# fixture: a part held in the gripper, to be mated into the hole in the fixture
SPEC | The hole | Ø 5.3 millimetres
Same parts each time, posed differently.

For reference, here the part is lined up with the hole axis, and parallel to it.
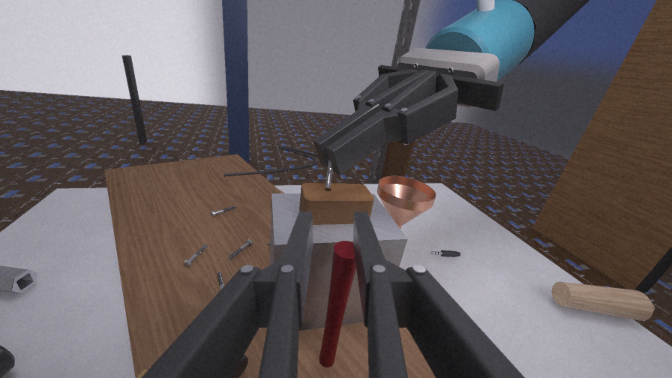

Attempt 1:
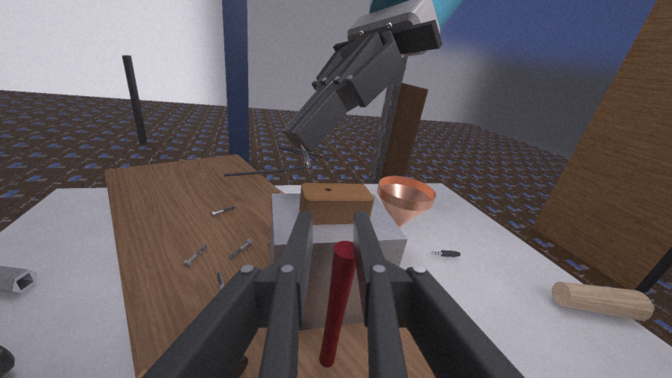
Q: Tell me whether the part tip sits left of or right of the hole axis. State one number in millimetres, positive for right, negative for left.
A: -17.4
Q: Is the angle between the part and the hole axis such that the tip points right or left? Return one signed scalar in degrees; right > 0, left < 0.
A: 18
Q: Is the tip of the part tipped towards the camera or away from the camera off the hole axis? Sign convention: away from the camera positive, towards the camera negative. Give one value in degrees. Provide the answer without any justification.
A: 1
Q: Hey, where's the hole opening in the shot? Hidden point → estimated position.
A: (327, 189)
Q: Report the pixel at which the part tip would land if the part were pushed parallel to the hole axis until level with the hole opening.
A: (308, 171)

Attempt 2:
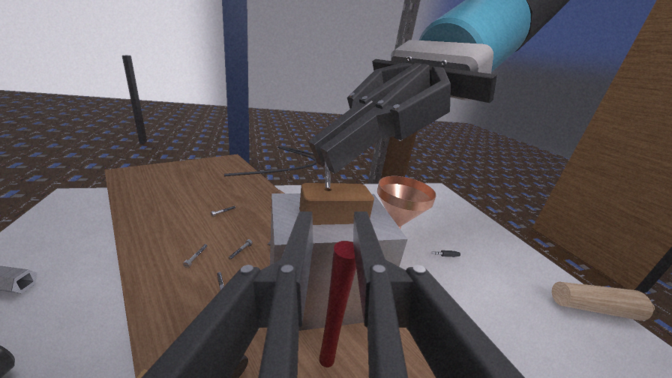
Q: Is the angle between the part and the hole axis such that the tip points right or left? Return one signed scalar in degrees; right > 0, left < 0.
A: 8
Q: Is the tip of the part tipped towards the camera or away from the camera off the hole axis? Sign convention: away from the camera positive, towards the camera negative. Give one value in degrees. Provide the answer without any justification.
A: -3
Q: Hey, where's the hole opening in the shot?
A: (327, 189)
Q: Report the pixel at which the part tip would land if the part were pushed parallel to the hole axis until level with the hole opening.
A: (327, 188)

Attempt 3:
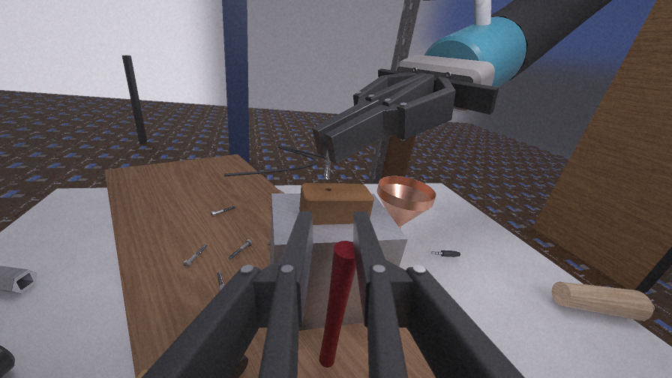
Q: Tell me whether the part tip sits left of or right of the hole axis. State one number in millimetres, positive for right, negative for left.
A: -1.9
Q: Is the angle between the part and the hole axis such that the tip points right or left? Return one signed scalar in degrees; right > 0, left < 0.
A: 1
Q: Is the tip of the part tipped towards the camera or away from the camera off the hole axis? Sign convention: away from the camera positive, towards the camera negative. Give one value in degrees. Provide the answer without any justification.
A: -10
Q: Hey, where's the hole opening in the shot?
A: (327, 189)
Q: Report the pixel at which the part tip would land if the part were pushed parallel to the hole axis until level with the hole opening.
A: (325, 189)

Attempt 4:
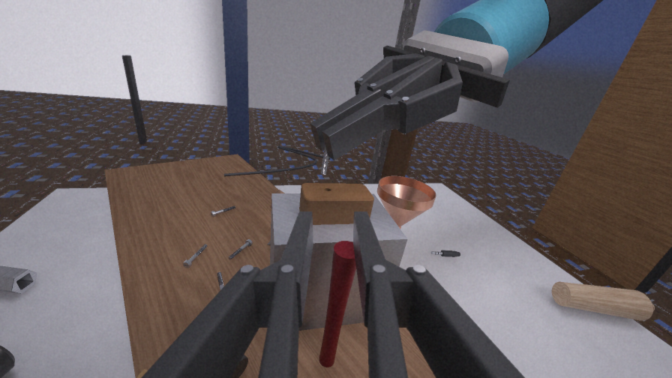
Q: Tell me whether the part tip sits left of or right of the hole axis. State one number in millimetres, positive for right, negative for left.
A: -4.6
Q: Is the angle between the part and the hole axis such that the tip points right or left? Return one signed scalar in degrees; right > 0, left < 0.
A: -1
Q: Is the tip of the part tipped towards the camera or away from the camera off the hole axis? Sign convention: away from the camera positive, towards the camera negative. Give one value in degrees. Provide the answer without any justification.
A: -1
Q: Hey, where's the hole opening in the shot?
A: (327, 189)
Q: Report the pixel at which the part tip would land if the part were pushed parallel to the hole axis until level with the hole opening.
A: (321, 188)

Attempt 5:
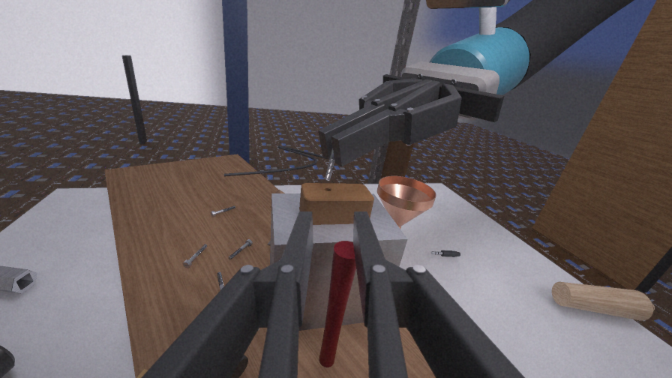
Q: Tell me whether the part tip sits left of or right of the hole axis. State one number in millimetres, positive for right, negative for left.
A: -1.1
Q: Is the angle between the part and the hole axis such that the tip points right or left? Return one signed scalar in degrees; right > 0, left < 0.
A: -6
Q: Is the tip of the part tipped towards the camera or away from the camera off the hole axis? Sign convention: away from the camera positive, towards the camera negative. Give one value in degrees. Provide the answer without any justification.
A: -5
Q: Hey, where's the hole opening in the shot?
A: (327, 189)
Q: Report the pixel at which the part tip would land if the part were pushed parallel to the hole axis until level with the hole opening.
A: (326, 189)

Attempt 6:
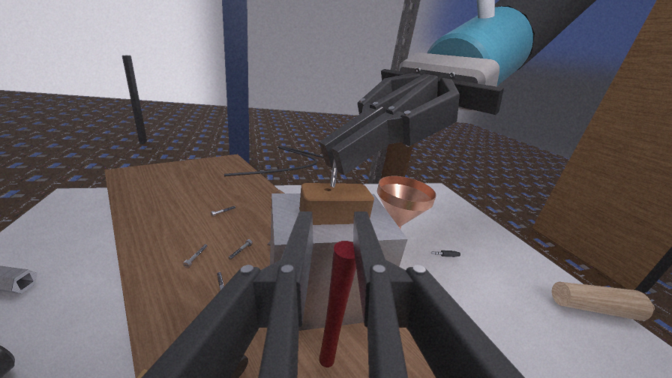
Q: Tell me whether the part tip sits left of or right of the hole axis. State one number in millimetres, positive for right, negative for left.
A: 3.6
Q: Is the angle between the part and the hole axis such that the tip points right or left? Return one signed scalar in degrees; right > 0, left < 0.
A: 0
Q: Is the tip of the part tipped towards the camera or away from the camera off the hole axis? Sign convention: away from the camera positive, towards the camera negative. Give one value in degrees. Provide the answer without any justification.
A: 3
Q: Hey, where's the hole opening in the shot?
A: (327, 189)
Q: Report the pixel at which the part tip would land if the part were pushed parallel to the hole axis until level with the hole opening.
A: (332, 186)

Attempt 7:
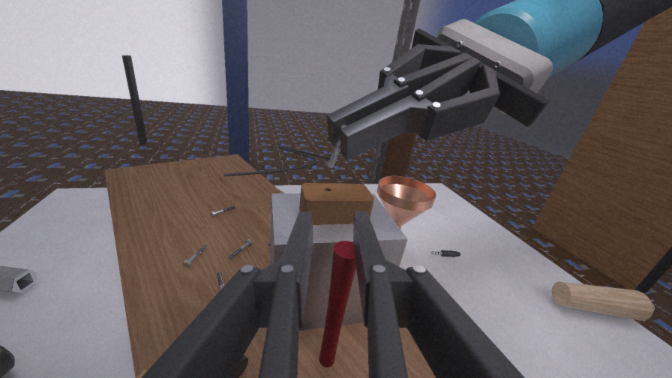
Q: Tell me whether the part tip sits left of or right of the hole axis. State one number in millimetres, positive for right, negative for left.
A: -0.4
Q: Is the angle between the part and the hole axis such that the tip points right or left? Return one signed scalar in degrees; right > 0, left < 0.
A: -14
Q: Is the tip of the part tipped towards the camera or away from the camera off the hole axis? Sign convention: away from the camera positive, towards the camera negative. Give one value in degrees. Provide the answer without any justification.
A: 13
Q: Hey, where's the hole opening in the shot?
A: (327, 189)
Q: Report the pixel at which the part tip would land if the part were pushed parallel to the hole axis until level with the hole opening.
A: (326, 194)
